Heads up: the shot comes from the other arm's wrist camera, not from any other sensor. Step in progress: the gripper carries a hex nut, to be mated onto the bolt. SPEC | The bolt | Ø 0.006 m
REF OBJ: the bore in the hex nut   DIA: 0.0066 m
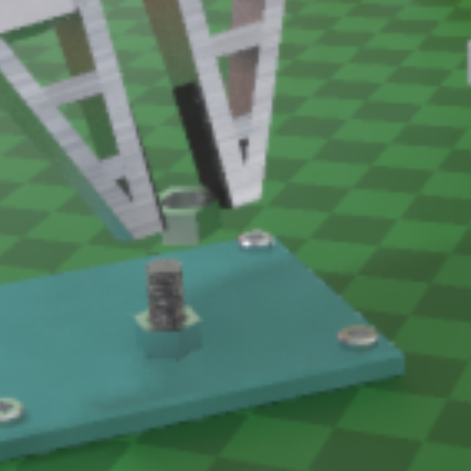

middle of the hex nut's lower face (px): (186, 230)
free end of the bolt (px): (163, 265)
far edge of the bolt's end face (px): (163, 258)
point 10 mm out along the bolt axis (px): (159, 208)
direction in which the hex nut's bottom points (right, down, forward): [0.14, 0.89, 0.43]
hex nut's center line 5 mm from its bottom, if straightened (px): (184, 199)
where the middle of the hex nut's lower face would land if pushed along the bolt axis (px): (190, 292)

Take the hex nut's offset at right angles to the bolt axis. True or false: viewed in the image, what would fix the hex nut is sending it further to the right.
False

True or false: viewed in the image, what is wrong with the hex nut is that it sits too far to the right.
True

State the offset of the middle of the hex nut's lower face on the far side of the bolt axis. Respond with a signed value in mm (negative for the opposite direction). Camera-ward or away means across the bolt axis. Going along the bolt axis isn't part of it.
-11.3

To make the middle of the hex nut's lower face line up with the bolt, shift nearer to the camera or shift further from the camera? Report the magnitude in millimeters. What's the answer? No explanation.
11.3 mm further
